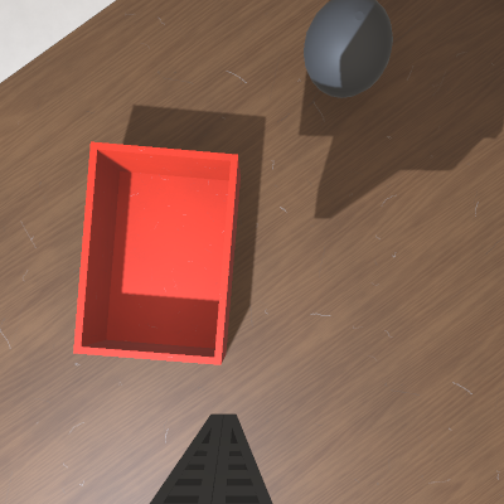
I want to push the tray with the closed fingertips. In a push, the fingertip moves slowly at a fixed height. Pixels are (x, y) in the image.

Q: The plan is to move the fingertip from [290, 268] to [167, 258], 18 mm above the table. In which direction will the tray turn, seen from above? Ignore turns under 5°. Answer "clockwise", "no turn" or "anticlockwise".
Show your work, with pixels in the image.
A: In the image, it goes mostly left.
The center of mass is at [166, 258].
The push's line passes through the center of mass.
Pushing left, through the center of mass, slides it with almost no turn.
Answer: no turn
